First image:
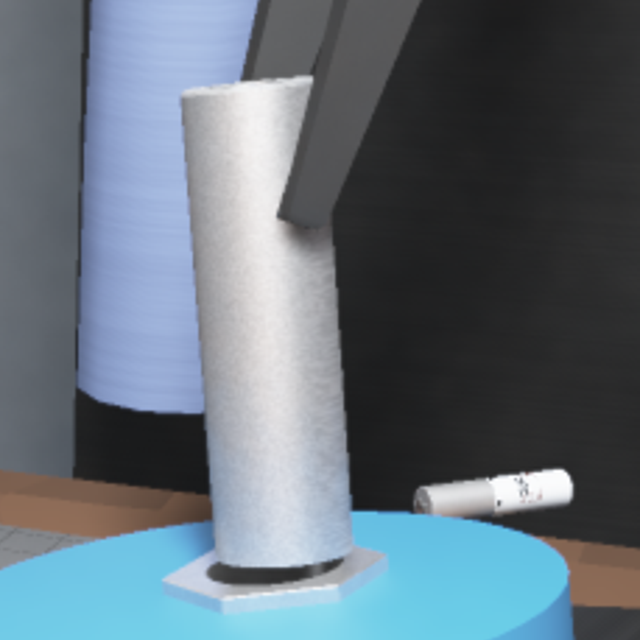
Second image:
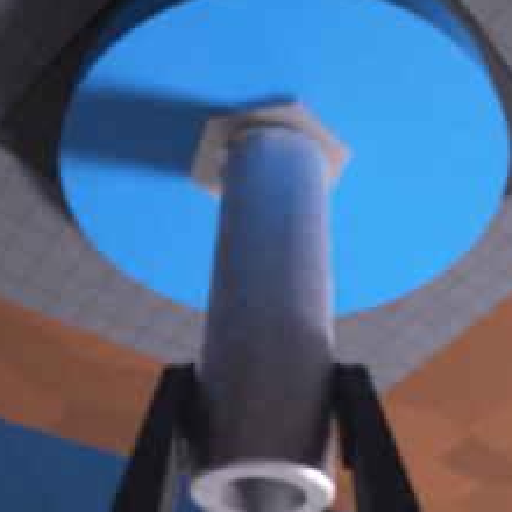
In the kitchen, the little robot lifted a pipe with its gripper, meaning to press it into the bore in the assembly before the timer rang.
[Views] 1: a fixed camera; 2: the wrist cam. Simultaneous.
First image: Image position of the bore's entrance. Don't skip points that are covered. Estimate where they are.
(273, 566)
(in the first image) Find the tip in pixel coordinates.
(284, 552)
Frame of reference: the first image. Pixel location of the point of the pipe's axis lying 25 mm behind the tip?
(276, 440)
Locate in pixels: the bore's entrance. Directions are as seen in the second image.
(268, 166)
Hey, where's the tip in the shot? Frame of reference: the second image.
(276, 169)
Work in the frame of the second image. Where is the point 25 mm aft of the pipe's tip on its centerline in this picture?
(273, 228)
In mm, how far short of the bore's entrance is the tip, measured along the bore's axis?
3.2 mm
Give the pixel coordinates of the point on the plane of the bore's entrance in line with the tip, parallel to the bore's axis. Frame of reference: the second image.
(276, 161)
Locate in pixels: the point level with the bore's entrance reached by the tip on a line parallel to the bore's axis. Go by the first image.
(286, 566)
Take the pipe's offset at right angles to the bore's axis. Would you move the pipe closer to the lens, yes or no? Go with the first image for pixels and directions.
No
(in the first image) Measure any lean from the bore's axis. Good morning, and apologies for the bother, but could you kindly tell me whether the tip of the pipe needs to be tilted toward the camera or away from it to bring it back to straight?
Away
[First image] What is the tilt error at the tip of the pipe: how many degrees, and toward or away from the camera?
3° toward the camera
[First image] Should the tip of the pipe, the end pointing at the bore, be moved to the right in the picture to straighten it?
Yes
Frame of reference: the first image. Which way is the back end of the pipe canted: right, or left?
It's canted right.
